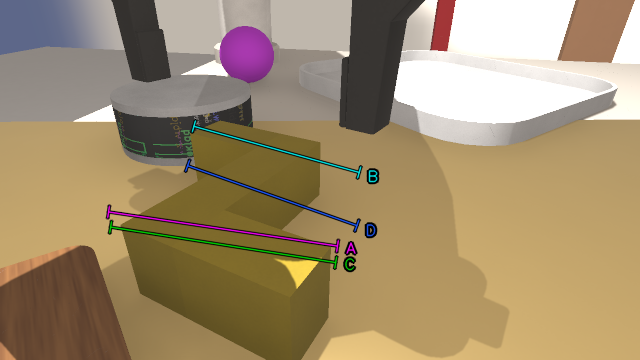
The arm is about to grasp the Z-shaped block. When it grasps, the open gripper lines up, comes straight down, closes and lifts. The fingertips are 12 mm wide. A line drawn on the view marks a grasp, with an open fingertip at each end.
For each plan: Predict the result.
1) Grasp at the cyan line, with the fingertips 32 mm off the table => The fingers miss it, and close on air.
